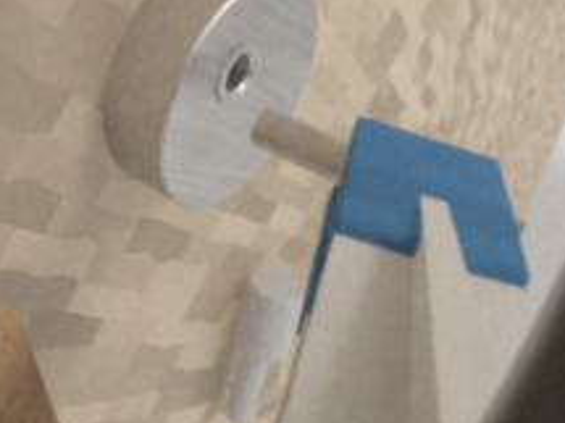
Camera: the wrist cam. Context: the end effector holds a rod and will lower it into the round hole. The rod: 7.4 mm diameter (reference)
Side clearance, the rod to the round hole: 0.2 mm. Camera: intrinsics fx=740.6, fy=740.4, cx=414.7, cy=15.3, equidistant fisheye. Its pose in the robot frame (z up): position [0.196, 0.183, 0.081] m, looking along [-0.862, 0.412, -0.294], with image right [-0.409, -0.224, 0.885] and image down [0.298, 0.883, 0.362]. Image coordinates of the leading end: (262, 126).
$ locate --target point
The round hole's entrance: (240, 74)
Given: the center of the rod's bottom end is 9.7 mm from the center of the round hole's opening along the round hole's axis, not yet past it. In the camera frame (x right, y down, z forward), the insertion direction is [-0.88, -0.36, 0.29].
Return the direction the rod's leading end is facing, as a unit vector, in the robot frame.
[0.01, 0.04, -1.00]
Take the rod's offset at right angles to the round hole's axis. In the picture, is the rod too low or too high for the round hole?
It's too low in the picture.
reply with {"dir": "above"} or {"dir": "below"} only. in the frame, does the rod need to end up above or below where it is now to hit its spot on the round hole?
{"dir": "above"}
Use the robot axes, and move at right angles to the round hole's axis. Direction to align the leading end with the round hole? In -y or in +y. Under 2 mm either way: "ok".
-y
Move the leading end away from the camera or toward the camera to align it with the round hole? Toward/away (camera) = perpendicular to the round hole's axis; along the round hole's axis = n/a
away
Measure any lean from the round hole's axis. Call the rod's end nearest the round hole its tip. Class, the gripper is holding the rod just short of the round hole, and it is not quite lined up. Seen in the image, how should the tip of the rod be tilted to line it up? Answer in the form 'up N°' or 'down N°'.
up 2.0°
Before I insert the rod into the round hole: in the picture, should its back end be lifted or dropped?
Dropped
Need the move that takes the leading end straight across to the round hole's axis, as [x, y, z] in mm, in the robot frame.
[-5.6, -4.2, 0.0]
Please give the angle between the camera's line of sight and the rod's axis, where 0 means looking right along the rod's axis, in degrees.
65.0°
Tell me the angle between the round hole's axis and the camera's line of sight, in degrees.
62.4°
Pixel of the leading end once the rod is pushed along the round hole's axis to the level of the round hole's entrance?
(220, 104)
